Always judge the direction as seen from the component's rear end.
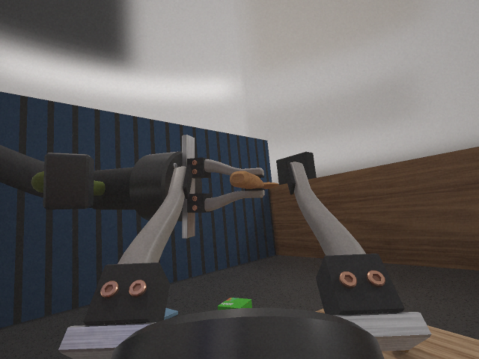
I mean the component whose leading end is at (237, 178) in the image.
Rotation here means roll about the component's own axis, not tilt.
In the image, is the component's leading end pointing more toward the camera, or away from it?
toward
